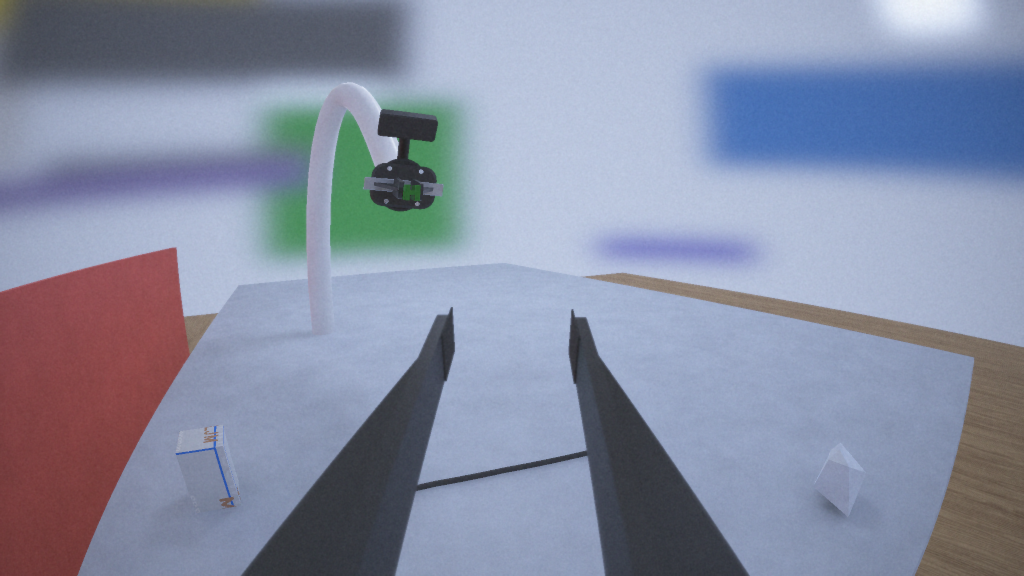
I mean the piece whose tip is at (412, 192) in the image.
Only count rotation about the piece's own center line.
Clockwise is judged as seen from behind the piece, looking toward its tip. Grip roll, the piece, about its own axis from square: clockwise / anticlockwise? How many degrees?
clockwise, 2°
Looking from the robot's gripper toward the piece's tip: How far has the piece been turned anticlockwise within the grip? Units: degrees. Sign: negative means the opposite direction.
-2
